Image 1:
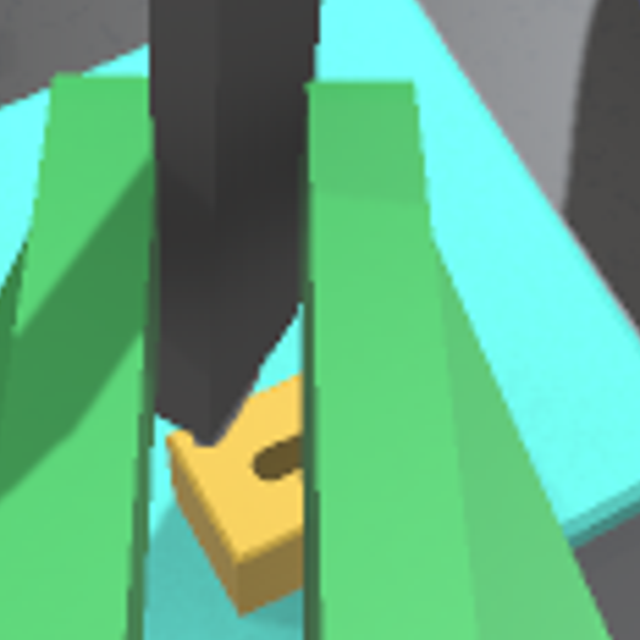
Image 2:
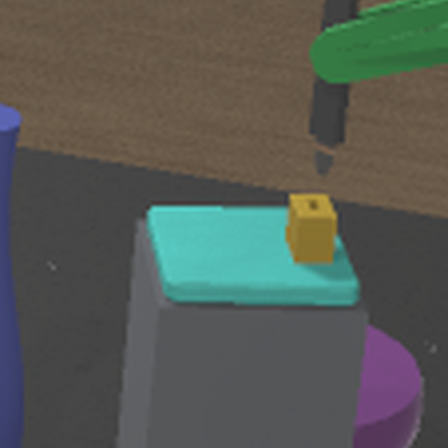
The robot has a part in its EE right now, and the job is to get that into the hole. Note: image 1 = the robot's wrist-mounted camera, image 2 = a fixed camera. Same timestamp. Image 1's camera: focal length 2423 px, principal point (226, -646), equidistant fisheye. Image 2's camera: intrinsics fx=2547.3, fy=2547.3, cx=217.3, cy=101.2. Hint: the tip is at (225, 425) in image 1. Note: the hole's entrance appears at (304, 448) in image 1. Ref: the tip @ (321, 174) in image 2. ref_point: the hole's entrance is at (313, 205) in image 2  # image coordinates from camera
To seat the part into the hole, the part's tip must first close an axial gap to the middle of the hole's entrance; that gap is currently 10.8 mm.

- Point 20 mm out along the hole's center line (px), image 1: (304, 331)
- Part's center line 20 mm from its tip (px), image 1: (230, 291)
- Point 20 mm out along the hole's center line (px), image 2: (322, 133)
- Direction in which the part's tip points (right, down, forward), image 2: [-0.10, 0.94, 0.32]
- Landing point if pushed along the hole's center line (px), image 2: (317, 213)
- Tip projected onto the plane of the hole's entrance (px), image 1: (230, 482)
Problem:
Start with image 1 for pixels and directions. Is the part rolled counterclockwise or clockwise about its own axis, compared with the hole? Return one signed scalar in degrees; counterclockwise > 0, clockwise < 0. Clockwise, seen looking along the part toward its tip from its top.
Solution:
32
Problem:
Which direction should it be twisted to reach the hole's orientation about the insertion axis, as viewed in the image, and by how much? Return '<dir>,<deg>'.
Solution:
clockwise,32
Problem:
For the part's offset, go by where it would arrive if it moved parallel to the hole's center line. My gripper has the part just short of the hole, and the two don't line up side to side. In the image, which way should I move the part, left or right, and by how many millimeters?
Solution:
Right, 4.7 mm
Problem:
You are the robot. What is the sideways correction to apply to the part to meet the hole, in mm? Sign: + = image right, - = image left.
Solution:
+4.7 mm
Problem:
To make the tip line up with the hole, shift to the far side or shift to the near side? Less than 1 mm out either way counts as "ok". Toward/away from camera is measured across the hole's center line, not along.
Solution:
Far side
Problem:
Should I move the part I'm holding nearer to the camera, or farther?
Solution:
I should move it farther.
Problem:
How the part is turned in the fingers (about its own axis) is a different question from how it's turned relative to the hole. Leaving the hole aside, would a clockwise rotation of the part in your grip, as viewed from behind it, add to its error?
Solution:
Yes
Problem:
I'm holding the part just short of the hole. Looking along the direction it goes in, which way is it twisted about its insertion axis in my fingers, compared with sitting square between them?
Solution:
Clockwise
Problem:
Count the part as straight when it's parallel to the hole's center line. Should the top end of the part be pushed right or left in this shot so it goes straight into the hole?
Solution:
Left.
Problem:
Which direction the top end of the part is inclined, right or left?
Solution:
It is inclined to the right.
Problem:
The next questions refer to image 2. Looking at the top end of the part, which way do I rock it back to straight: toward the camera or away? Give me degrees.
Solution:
Toward the camera, 2°
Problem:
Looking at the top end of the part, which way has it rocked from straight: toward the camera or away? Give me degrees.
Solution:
Away from the camera, 2°
